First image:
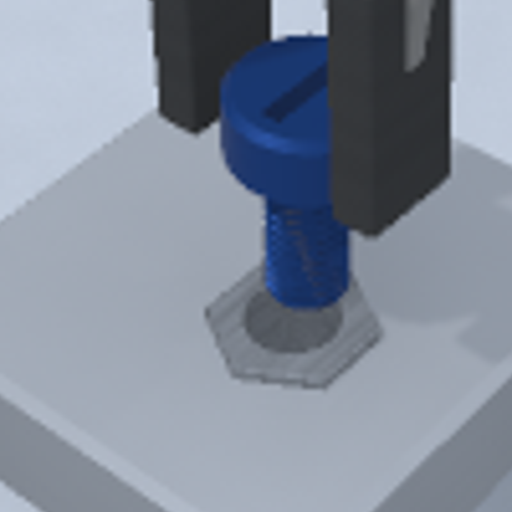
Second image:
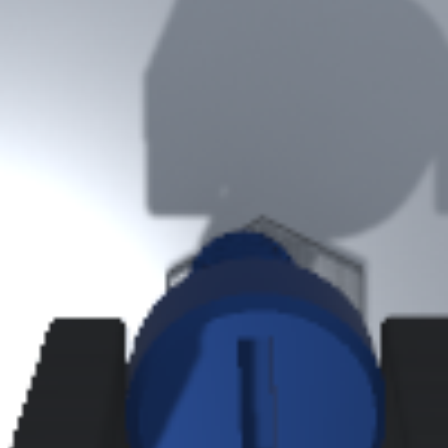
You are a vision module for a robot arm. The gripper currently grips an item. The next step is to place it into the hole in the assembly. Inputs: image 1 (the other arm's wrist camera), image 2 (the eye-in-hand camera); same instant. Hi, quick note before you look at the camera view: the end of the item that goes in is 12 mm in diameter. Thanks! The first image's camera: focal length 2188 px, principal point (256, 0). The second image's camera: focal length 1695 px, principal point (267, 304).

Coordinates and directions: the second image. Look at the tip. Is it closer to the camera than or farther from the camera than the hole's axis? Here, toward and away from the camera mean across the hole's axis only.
closer
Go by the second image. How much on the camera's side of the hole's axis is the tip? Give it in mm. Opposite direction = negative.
5.8
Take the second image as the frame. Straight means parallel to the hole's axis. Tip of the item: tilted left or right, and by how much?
Left by 2.6°
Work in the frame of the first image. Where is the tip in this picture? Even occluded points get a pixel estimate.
(307, 281)
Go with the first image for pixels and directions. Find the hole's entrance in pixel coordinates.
(292, 316)
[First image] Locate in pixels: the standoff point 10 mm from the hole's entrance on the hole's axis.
(290, 263)
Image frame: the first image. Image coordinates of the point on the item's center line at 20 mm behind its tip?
(308, 174)
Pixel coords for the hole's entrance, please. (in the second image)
(266, 329)
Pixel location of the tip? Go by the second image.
(242, 281)
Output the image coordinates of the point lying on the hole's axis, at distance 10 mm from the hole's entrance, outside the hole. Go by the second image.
(266, 365)
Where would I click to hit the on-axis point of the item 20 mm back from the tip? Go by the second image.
(250, 353)
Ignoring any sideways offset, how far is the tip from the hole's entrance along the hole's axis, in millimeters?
0.8 mm
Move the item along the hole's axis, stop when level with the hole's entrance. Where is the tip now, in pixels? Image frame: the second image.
(242, 278)
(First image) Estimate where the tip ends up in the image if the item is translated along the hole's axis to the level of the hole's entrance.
(307, 285)
